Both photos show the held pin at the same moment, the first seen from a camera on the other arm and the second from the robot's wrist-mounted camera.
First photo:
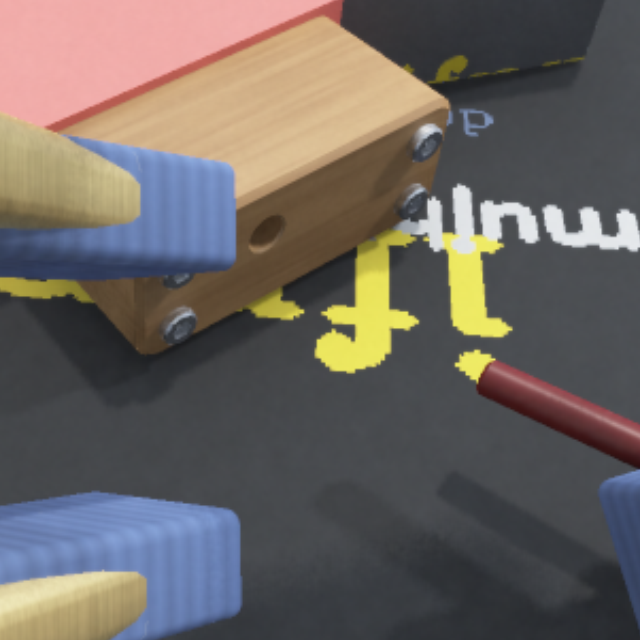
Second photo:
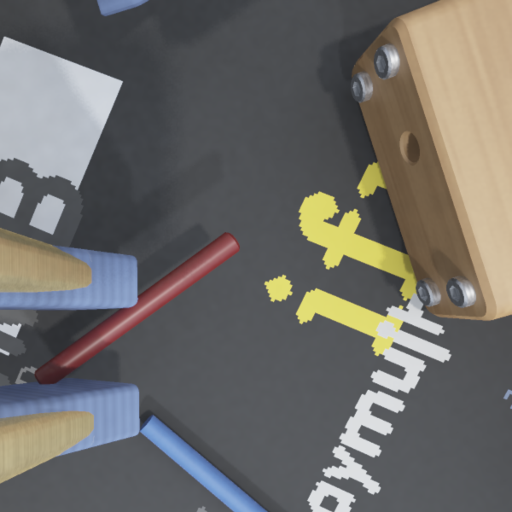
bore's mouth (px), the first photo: (267, 234)
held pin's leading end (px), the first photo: (483, 375)
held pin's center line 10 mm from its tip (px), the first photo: (570, 415)
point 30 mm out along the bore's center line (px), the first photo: (434, 384)
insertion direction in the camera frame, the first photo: [-0.54, -0.63, 0.56]
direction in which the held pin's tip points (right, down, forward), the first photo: [-0.77, -0.42, 0.48]
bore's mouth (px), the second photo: (409, 148)
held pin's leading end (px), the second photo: (233, 240)
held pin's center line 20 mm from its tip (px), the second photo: (144, 305)
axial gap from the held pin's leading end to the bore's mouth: 32 mm
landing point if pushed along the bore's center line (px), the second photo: (419, 177)
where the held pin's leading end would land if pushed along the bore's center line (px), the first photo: (299, 216)
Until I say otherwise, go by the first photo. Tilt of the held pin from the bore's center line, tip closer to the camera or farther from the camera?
closer
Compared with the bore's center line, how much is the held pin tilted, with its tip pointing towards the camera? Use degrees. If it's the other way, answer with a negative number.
8
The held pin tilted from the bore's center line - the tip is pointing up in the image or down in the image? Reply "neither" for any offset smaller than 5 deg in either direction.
down
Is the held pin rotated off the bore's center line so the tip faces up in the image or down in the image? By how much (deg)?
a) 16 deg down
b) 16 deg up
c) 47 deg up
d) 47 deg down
a
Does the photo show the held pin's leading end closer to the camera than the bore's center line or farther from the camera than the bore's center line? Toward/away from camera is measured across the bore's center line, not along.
farther
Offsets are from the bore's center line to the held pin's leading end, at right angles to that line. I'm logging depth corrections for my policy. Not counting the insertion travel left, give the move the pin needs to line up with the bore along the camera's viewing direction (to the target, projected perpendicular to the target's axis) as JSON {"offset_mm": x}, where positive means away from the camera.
{"offset_mm": -3}
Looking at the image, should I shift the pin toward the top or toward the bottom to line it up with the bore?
Shift it toward the bottom of the image.
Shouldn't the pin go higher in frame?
No
